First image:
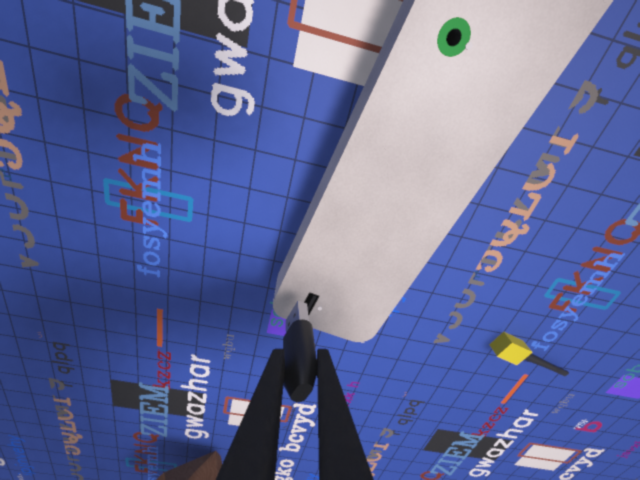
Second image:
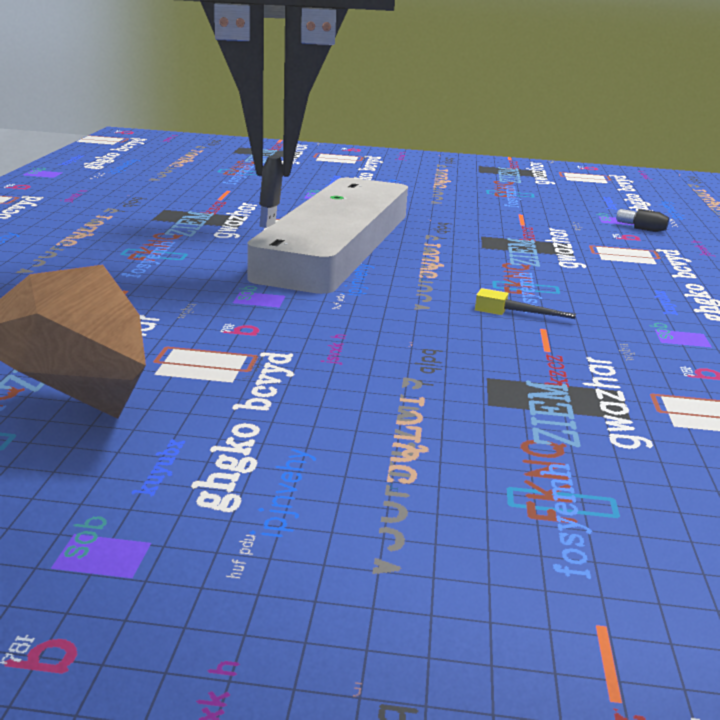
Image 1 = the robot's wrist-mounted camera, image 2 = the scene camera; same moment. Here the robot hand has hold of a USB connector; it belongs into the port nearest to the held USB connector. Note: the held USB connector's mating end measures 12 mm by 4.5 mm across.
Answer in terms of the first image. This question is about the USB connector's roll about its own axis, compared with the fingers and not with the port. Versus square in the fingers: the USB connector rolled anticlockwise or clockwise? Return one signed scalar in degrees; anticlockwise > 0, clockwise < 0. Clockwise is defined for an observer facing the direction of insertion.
-28

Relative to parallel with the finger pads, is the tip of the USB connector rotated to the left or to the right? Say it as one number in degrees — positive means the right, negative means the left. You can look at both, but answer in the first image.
-5

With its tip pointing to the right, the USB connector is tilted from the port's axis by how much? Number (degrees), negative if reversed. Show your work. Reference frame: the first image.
Tip at [296, 312]
30 mm back along its center line: [300, 370]
If it were straight, that would be at [292, 369]
The difference has a component of 8.0 px to the right
At about 2.94 px/mm, that's 8.0 / 2.94 = 2.7 mm
Its tail end leans asin(2.7 / 30) = 5° that way, so its tip points to the left
Final answer: -5

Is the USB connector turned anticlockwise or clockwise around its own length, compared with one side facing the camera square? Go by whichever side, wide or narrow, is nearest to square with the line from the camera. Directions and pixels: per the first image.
clockwise

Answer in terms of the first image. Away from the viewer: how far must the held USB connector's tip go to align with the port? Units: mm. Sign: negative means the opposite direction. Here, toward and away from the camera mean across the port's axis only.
2.9

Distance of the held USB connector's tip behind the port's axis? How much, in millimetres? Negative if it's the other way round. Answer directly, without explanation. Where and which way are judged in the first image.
-2.9
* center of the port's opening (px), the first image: [309, 304]
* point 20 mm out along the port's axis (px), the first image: [308, 336]
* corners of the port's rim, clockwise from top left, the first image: [309, 292], [320, 295], [308, 316], [298, 312]
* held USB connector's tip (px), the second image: [267, 225]
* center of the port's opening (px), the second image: [276, 242]
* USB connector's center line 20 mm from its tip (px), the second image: [270, 190]
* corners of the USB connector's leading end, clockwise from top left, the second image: [258, 226], [268, 221], [275, 223], [266, 228]
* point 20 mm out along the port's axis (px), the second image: [277, 208]
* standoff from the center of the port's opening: 9.2 mm
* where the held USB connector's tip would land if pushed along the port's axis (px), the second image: [267, 240]
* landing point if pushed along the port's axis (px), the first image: [296, 298]
